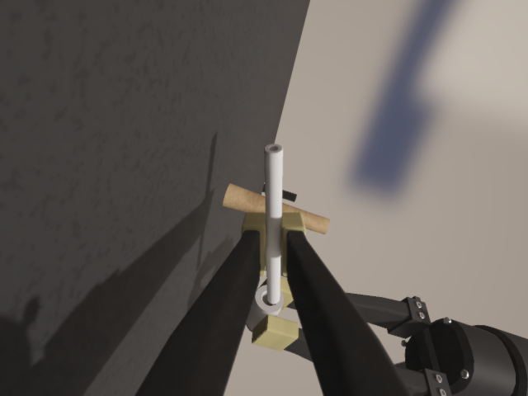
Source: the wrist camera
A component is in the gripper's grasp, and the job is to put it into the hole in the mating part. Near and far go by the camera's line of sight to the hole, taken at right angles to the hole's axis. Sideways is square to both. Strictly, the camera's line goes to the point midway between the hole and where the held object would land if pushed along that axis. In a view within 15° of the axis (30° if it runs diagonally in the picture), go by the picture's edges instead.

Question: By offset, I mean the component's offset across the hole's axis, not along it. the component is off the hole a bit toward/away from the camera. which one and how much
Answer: toward, 4.4 mm

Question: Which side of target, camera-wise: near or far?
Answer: Near.

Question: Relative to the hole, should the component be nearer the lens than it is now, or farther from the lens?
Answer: Farther

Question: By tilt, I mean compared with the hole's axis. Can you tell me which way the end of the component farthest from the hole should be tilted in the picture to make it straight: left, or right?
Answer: Right

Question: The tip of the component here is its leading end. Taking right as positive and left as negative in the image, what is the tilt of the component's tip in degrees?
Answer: 15°
